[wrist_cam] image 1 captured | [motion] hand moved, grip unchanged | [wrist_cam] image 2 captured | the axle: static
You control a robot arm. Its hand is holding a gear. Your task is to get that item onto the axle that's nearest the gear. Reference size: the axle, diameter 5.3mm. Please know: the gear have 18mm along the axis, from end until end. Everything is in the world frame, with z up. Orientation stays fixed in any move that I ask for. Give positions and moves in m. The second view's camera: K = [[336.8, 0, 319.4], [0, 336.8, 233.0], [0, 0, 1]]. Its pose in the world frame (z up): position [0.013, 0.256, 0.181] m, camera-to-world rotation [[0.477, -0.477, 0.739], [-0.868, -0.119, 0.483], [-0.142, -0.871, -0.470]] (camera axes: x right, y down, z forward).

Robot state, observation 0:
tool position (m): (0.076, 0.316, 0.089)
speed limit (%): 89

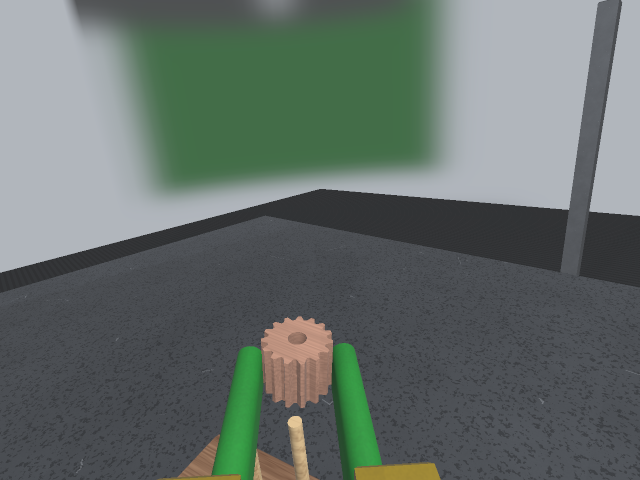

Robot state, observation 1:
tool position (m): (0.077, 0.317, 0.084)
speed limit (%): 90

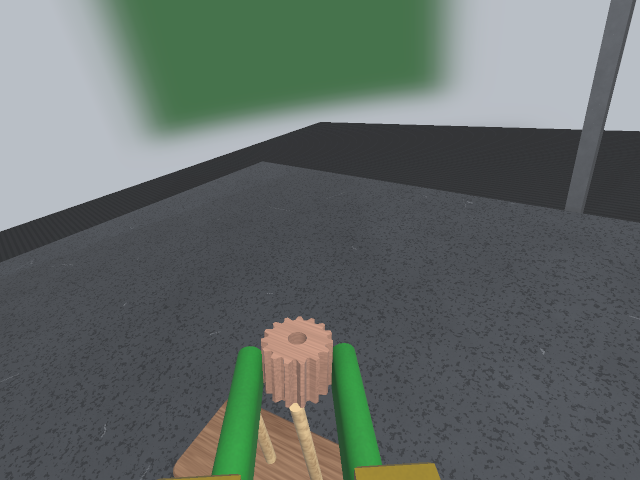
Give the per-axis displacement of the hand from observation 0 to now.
(0.001, 0.001, -0.005)
